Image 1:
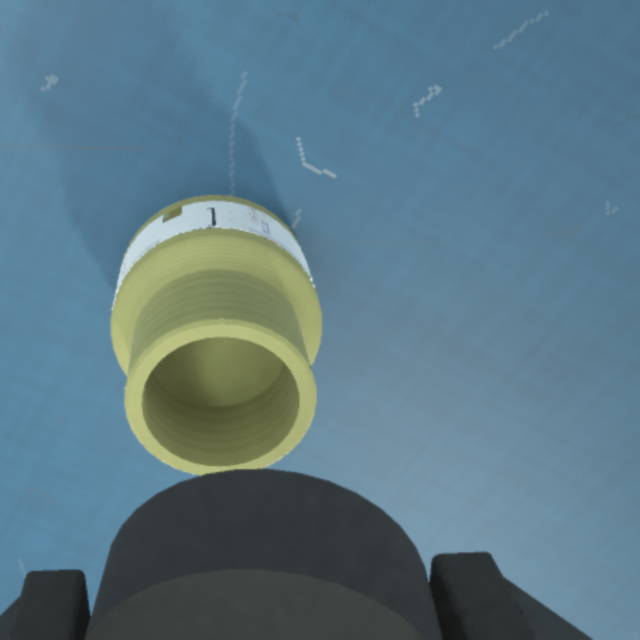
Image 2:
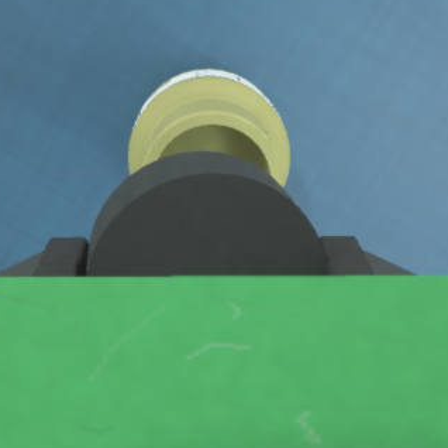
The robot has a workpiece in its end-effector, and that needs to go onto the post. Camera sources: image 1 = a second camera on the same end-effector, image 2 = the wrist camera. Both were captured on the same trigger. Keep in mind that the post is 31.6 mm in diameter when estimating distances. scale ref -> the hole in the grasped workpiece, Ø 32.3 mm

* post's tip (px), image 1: (220, 405)
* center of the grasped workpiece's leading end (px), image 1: (262, 593)
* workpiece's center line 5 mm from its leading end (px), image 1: (262, 631)
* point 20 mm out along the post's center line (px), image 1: (225, 490)
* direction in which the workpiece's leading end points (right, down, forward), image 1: [0.11, -0.44, 0.89]
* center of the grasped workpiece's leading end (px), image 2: (198, 256)
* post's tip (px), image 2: (212, 182)
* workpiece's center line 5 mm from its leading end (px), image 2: (201, 268)
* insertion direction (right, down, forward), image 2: [-0.01, -0.23, 0.97]
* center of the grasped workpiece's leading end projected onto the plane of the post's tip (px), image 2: (196, 193)
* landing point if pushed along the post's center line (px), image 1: (241, 392)
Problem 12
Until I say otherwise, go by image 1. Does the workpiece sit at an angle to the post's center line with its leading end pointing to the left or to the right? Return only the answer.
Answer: right
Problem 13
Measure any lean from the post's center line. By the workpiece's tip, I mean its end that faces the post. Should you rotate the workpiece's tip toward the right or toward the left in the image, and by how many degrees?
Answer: Toward the left, 6°
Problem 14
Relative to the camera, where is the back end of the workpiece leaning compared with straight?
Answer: Toward the camera
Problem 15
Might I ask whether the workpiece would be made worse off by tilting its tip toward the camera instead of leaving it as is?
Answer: No
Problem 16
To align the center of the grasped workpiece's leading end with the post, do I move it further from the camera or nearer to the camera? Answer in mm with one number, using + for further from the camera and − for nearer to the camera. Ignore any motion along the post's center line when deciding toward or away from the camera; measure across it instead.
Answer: 2.1
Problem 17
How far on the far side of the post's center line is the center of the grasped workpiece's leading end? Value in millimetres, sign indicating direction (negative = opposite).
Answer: -2.1
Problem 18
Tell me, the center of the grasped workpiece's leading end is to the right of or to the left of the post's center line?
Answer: right
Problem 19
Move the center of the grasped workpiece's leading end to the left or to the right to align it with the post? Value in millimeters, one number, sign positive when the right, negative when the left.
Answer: -3.6
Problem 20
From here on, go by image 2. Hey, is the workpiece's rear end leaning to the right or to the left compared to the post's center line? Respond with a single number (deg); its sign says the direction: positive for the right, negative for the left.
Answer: 6
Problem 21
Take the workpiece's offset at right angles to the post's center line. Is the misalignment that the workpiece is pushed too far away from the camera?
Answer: Yes
